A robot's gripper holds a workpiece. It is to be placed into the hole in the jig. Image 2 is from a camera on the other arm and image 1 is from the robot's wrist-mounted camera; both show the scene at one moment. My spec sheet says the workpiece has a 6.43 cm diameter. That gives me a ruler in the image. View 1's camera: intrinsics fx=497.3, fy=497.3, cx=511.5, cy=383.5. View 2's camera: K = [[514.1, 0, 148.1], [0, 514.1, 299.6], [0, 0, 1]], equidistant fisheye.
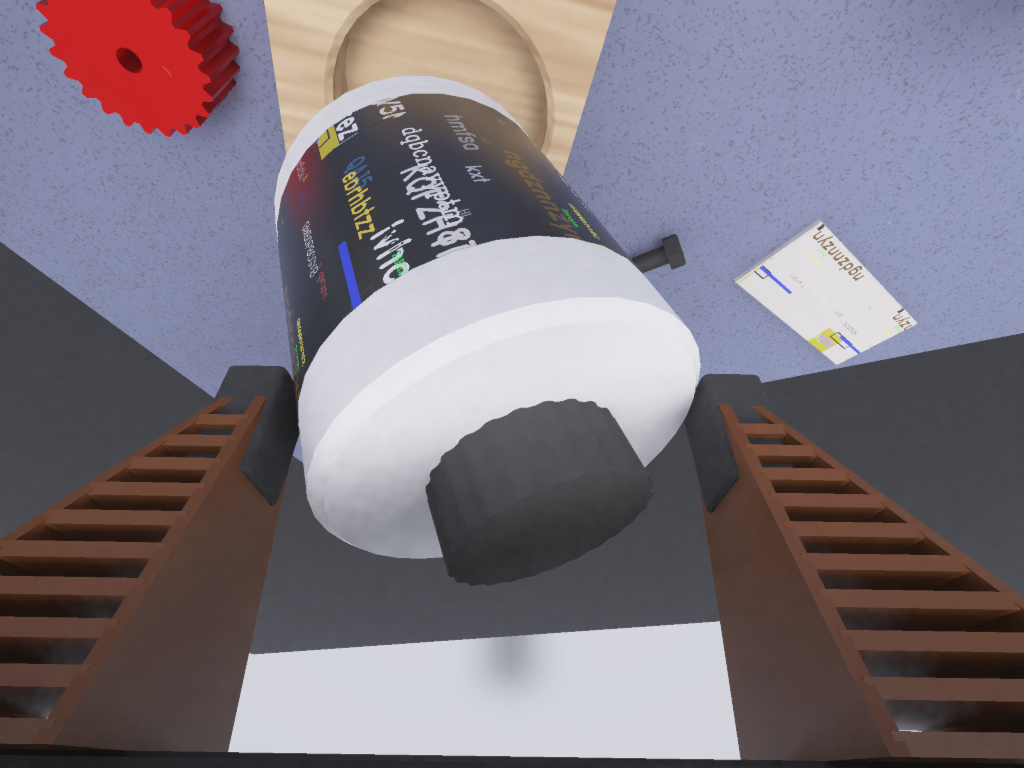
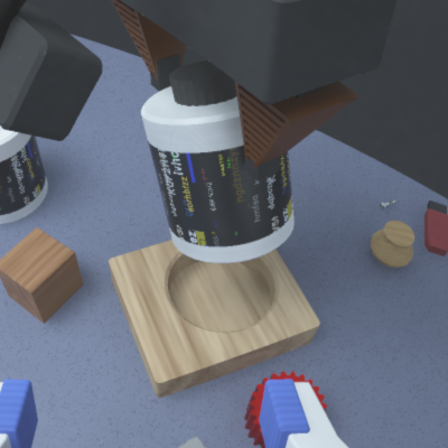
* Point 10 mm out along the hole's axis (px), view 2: (223, 272)
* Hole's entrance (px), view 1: (441, 121)
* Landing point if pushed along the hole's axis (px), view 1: (438, 126)
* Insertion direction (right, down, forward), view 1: [0.01, -0.78, 0.62]
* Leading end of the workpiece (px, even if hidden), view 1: (417, 218)
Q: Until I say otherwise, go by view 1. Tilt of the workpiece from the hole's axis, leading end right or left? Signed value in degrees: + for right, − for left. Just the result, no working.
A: -19
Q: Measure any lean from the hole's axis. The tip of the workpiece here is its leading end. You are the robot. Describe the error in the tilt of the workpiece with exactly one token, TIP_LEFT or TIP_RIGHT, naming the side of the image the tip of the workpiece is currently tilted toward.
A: TIP_LEFT
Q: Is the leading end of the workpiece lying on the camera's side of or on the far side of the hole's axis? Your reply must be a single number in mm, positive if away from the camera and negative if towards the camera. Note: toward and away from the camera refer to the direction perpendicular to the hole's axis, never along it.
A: 1.8
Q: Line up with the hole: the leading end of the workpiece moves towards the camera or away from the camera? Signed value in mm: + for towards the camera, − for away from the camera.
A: 1.8
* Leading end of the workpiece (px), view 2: (232, 228)
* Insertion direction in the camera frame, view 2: [0.04, 0.54, 0.84]
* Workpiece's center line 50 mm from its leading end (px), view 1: (479, 360)
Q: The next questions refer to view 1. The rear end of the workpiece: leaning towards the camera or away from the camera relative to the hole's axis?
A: Towards
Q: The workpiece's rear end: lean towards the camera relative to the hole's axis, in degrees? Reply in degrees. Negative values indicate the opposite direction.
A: 7
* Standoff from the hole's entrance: 49.2 mm
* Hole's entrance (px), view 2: (222, 282)
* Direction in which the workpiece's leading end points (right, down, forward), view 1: [-0.34, -0.73, 0.59]
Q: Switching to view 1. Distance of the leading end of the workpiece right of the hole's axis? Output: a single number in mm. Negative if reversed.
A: -0.5
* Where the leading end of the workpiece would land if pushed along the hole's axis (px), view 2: (225, 282)
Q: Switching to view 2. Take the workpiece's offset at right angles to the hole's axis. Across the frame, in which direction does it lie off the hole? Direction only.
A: right
